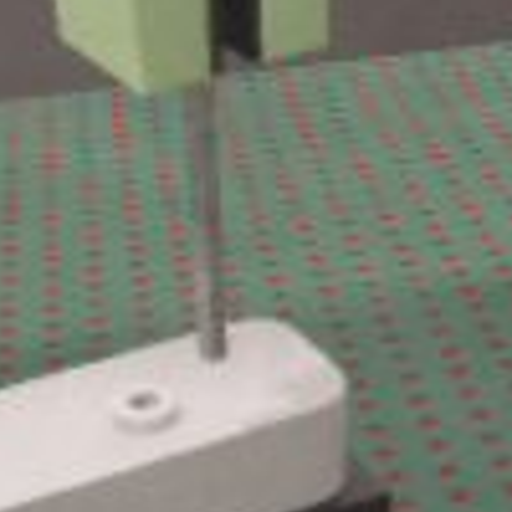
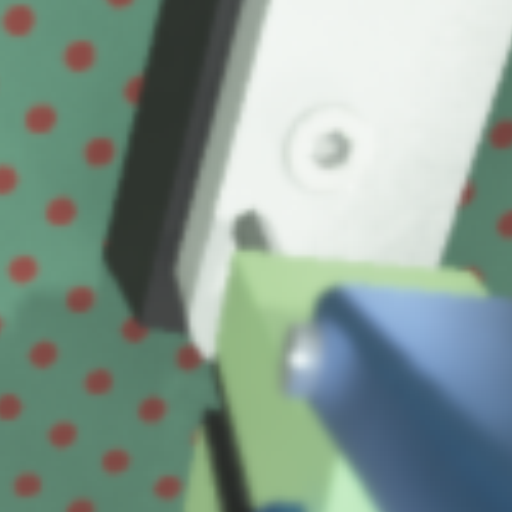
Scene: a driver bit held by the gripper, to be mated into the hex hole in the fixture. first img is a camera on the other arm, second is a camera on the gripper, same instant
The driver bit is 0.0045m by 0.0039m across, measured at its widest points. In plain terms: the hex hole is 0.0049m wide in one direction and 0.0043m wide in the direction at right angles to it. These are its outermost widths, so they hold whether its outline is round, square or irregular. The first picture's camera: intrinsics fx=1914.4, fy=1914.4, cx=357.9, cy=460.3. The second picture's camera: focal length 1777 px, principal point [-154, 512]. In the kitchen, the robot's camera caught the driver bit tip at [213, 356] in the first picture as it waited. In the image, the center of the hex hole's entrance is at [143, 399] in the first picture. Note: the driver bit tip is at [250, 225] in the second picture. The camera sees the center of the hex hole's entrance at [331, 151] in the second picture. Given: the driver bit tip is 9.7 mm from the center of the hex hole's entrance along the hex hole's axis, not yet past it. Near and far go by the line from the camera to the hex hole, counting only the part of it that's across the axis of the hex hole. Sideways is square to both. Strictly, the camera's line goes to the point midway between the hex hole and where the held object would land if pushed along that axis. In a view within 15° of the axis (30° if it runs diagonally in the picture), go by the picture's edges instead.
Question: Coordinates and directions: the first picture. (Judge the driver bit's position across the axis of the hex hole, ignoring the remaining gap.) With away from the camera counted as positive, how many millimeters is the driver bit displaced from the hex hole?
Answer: -5 mm
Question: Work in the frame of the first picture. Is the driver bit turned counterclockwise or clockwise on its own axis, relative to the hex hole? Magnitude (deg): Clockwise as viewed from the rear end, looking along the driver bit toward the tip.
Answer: Can't tell exactly from this view: somewhere between 16° clockwise and 16° counterclockwise. A closer look or another angle would help.
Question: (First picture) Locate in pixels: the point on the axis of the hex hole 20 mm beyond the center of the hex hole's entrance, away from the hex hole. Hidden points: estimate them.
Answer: [133, 275]
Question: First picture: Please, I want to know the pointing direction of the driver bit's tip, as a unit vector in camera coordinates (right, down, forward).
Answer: [0.00, 0.82, 0.57]
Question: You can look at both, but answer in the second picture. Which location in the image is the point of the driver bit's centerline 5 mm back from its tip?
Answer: [255, 241]
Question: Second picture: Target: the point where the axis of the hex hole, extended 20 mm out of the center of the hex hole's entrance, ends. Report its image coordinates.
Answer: [363, 209]
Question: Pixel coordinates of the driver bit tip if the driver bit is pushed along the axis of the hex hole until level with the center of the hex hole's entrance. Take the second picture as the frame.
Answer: [239, 197]
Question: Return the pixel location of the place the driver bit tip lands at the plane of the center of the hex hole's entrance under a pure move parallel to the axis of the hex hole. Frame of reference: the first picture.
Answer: [216, 415]
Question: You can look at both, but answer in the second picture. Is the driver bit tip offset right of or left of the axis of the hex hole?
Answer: left
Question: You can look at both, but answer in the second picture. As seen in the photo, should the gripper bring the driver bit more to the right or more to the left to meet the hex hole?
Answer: It should bring it more to the right.
